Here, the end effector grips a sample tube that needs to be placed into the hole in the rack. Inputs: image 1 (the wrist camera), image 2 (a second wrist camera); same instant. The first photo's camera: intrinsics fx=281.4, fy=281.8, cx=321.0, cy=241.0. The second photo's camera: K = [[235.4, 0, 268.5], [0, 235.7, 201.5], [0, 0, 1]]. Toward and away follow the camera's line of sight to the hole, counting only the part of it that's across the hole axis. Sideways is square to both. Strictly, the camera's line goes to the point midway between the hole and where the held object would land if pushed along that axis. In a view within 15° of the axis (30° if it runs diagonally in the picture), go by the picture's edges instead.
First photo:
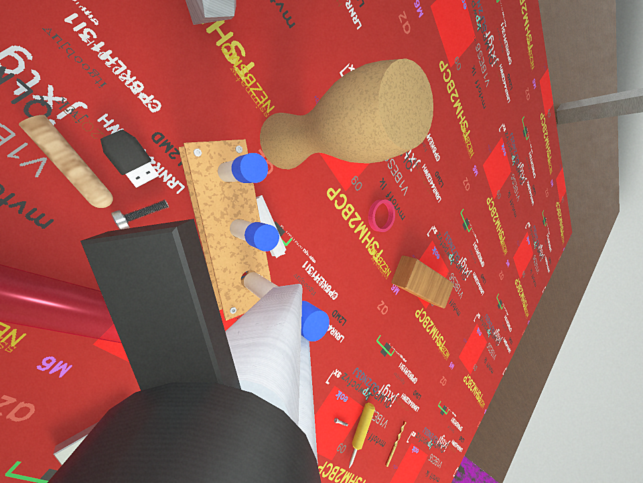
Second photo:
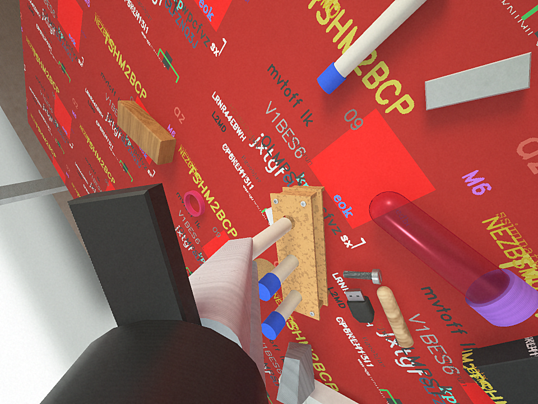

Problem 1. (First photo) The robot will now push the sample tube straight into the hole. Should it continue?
Yes. It's lined up and straight, so guide it straight in.
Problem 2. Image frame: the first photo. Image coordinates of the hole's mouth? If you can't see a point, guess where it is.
(249, 279)
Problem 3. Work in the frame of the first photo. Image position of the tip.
(251, 280)
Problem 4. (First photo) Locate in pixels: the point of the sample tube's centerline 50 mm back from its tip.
(289, 306)
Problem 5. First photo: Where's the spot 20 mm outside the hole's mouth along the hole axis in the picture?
(261, 287)
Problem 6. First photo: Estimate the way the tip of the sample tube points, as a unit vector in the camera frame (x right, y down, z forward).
[-0.57, -0.15, 0.81]
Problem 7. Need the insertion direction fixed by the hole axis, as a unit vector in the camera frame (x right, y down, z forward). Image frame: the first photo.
[-0.57, -0.15, 0.81]
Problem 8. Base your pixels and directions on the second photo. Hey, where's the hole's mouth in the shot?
(288, 222)
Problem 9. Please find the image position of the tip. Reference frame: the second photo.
(286, 223)
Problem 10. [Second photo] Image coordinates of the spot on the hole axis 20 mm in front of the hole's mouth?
(273, 233)
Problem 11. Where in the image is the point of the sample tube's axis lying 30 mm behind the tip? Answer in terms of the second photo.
(262, 241)
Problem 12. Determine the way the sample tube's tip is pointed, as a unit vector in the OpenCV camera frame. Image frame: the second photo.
[0.57, -0.31, 0.76]
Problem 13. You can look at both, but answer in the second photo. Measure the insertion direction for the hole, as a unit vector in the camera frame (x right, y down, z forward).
[0.57, -0.31, 0.76]
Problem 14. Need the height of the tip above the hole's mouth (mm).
3.2 mm
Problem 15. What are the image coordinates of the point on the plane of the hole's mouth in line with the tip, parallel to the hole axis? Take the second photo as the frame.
(288, 222)
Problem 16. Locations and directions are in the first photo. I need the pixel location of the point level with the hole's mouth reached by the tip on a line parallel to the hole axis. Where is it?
(249, 279)
